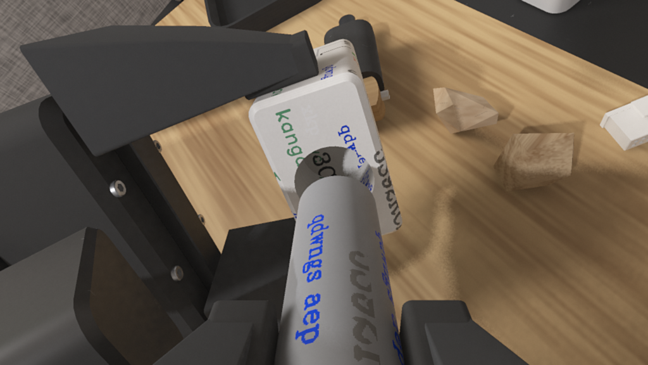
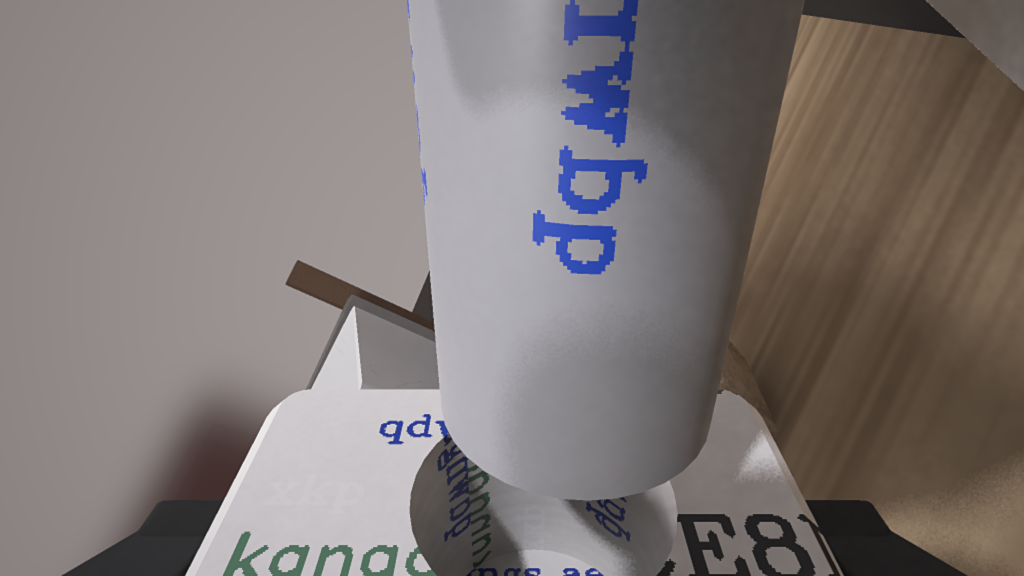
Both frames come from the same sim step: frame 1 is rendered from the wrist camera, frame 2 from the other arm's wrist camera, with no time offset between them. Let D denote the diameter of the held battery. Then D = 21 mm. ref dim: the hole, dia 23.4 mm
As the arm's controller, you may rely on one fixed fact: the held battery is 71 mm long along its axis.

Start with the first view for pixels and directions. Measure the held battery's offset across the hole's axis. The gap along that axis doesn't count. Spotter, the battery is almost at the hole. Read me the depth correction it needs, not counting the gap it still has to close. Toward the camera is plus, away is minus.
+2.1 mm
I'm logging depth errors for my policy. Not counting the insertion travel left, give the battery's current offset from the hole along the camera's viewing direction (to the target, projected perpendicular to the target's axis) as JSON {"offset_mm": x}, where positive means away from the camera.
{"offset_mm": 2.1}
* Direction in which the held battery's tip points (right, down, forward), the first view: [0.02, -0.49, 0.87]
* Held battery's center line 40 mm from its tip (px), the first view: (338, 332)
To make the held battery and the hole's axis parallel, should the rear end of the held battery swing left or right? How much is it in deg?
0°
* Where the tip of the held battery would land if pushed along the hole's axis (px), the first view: (337, 189)
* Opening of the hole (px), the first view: (334, 183)
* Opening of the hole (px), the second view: (542, 492)
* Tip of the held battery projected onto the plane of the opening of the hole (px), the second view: (567, 491)
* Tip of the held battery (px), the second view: (573, 397)
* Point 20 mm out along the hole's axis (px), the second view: (549, 301)
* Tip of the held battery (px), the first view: (337, 209)
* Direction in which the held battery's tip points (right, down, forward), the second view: [0.00, 0.86, 0.51]
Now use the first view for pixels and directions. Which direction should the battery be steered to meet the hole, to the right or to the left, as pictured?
It should be steered to the left.
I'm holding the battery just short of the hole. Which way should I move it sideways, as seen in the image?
Left.
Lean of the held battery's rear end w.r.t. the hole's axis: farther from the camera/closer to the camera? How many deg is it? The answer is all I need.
0°
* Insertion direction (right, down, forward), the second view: [0.00, 0.86, 0.51]
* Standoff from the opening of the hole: 10.9 mm
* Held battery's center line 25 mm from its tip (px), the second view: (594, 68)
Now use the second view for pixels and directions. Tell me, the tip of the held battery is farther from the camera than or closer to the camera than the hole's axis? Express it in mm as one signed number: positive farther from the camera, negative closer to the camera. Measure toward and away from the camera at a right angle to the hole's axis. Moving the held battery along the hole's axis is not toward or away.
0.4
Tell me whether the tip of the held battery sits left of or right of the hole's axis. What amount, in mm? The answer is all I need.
Right, 2.2 mm
